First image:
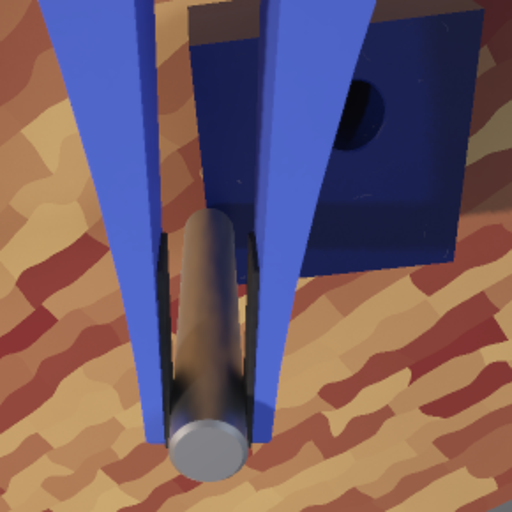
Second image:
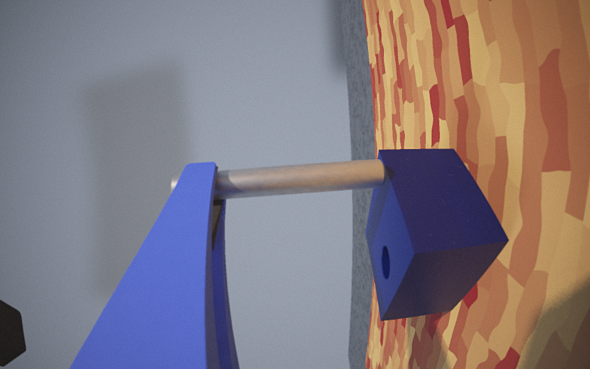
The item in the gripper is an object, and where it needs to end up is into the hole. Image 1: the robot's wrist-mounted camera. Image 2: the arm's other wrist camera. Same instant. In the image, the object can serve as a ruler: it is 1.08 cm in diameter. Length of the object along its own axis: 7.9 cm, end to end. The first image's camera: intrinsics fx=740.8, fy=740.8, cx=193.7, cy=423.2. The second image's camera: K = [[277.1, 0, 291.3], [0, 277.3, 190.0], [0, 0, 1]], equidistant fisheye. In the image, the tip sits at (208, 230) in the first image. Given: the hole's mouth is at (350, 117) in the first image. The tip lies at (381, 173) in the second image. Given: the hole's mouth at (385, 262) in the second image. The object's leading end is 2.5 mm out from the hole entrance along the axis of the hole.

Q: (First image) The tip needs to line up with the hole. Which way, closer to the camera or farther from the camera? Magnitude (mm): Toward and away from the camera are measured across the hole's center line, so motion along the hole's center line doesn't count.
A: closer, 13 mm
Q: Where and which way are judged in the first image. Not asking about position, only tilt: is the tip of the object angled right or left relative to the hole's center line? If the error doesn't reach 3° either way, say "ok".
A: ok
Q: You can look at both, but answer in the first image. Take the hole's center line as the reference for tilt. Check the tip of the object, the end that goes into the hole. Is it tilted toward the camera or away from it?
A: Away from it
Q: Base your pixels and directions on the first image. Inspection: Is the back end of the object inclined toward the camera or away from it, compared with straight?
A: The back end is inclined 4° toward the camera.
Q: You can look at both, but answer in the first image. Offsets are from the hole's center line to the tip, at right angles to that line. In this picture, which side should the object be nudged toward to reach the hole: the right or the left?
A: It should be nudged toward the right.
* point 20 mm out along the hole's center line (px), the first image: (369, 152)
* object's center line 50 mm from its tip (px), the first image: (208, 345)
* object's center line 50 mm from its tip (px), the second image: (248, 182)
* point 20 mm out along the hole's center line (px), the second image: (337, 265)
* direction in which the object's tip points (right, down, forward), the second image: [1.00, -0.07, 0.00]
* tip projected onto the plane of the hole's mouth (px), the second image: (387, 173)
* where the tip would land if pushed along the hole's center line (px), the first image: (208, 225)
